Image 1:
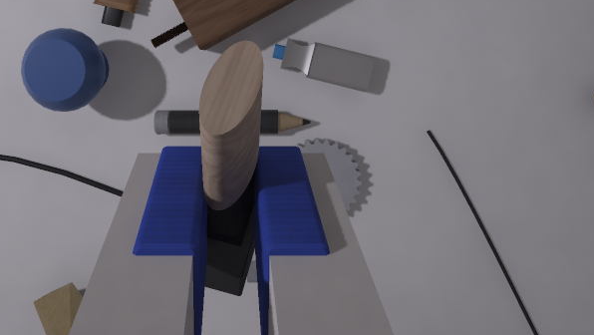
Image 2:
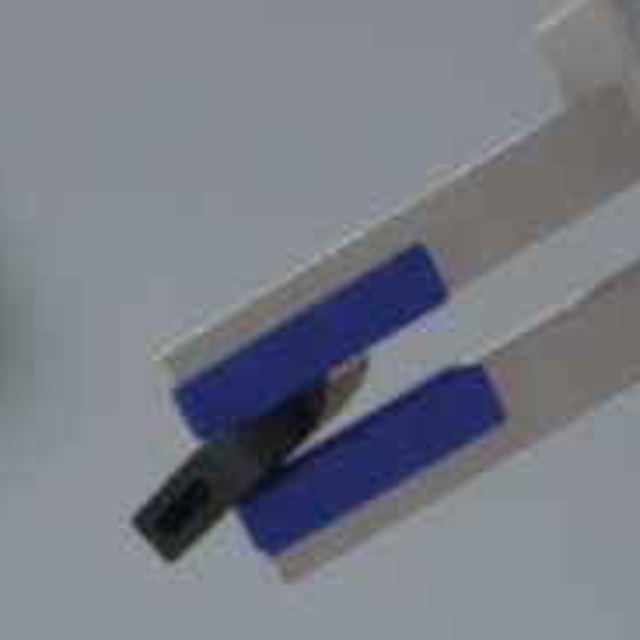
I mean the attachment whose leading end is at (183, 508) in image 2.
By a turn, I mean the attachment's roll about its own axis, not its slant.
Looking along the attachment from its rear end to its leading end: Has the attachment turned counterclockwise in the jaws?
No

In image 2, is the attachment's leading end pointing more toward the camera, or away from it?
Toward

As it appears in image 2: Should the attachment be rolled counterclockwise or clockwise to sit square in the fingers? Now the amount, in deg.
16° clockwise

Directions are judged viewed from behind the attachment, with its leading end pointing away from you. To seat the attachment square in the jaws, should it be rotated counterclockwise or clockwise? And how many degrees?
16° counterclockwise
